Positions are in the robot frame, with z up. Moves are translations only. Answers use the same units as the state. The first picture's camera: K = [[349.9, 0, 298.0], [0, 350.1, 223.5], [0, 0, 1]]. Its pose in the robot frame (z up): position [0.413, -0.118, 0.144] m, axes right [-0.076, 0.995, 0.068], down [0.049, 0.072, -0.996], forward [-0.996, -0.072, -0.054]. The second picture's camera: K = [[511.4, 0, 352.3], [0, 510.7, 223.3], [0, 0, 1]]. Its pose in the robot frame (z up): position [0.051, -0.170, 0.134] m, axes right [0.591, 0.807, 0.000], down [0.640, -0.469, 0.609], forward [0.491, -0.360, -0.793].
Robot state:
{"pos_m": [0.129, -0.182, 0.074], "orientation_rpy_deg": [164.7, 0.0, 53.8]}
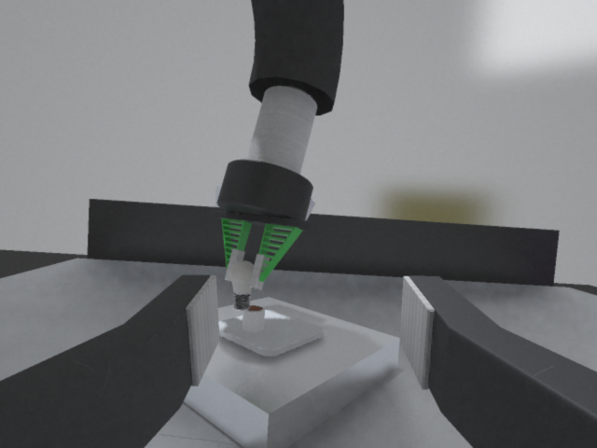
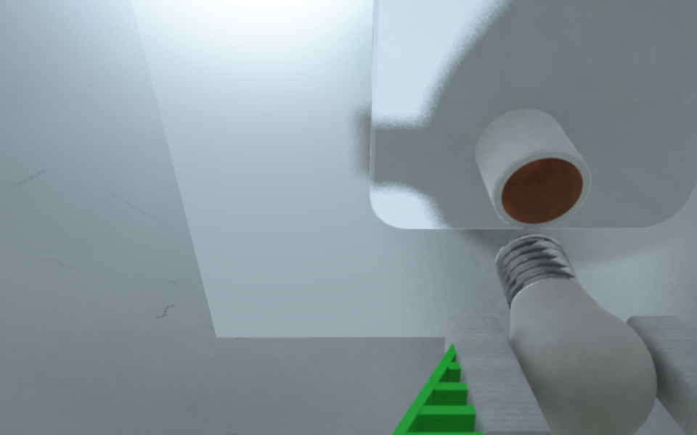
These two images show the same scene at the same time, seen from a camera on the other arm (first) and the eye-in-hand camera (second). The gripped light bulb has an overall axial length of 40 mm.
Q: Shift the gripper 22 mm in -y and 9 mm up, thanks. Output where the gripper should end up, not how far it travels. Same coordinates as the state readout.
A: [0.129, -0.204, 0.083]
